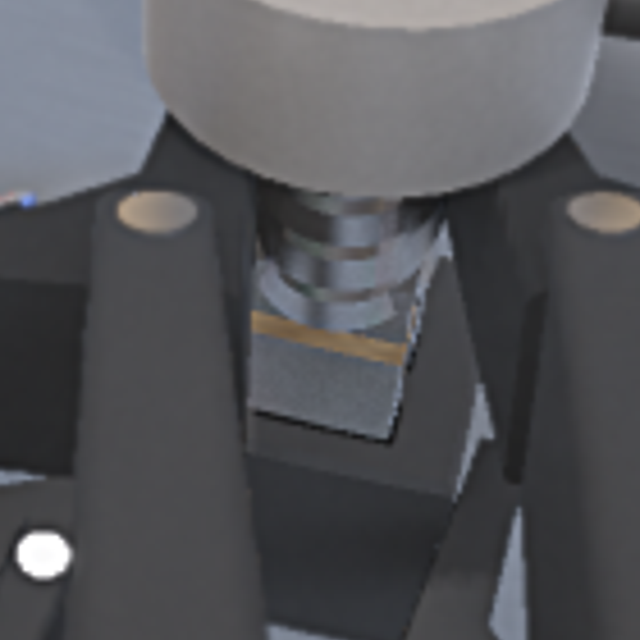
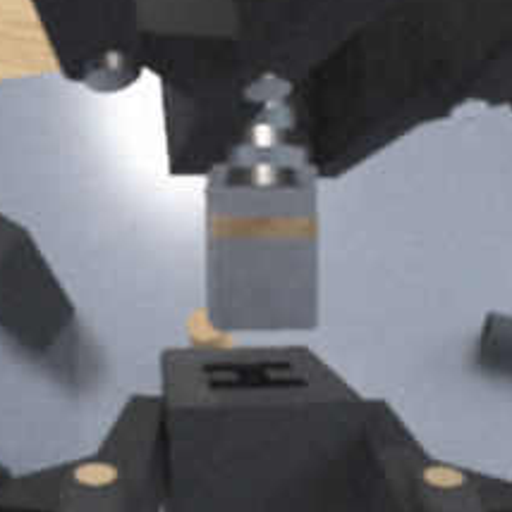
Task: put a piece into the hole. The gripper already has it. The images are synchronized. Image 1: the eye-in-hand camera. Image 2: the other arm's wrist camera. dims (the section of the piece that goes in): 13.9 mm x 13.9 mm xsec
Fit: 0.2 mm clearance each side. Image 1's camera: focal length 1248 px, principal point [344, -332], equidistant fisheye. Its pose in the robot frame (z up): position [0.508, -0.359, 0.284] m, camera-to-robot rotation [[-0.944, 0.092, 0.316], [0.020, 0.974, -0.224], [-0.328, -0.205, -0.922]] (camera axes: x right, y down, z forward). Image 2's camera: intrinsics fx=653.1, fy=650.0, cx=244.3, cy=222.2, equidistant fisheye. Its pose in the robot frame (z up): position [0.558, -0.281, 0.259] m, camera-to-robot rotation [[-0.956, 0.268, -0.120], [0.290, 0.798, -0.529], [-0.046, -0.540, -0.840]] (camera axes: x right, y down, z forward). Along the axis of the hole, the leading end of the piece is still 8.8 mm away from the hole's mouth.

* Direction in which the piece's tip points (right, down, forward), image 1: [-0.07, 0.93, 0.36]
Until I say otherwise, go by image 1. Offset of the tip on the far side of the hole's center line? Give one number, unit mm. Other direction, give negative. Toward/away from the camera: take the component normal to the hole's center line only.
-4.9
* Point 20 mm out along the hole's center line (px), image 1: [351, 267]
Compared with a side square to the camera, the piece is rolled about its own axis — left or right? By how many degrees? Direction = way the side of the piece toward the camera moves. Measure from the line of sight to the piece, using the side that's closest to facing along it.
9° left
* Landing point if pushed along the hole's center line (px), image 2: [257, 384]
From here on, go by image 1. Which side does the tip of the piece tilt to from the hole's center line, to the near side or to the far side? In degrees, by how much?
6° to the near side
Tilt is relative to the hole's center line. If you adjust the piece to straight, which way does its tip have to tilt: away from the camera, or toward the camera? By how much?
Away from the camera, 6 degrees
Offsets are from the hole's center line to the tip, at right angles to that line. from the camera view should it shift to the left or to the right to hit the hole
to the right
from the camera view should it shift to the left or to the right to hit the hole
to the right
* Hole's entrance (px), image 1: [339, 375]
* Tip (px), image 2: [258, 325]
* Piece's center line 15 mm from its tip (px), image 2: [257, 221]
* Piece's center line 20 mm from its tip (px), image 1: [347, 235]
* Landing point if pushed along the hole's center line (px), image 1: [327, 413]
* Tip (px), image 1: [331, 371]
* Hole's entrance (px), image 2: [252, 375]
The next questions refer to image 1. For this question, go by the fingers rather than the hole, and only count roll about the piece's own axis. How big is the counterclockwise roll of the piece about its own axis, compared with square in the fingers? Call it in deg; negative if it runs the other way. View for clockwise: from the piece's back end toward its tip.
-15
